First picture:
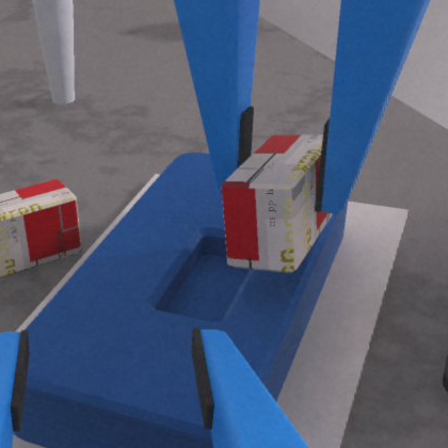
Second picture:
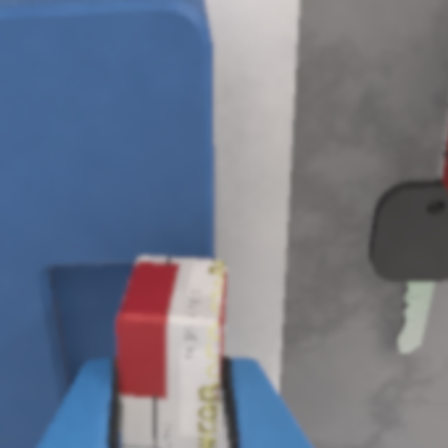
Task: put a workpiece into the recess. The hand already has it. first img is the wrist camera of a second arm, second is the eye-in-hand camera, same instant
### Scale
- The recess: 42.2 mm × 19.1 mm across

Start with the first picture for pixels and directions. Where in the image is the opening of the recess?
[210, 270]

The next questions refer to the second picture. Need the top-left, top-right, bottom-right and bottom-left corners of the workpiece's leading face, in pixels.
[140, 257], [223, 262], [216, 419], [143, 413]

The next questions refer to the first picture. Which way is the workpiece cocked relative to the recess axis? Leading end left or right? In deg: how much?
5.7 degrees right

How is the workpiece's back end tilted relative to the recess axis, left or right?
left

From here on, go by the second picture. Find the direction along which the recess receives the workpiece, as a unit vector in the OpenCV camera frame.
[0.00, -0.61, 0.80]

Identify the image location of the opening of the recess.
[100, 346]

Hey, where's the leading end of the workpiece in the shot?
[180, 342]

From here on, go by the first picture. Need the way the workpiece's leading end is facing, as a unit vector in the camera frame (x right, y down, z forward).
[0.15, 0.88, 0.45]

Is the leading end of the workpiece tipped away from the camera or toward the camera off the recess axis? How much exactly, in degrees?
7.5 degrees toward

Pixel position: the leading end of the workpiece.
[283, 239]

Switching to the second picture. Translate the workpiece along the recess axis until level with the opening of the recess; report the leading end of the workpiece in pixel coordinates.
[179, 315]

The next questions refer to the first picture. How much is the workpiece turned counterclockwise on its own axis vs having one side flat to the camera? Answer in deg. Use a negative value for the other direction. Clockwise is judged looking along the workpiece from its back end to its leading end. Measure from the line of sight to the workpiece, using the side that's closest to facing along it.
-17.7

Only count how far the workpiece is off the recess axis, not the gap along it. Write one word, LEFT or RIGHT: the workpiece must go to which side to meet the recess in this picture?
LEFT

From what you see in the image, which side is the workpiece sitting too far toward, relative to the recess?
The right

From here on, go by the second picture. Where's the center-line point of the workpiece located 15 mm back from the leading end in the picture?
[172, 385]

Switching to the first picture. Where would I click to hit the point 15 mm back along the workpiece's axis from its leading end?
[281, 188]

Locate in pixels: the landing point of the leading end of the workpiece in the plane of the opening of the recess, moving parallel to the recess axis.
[281, 267]
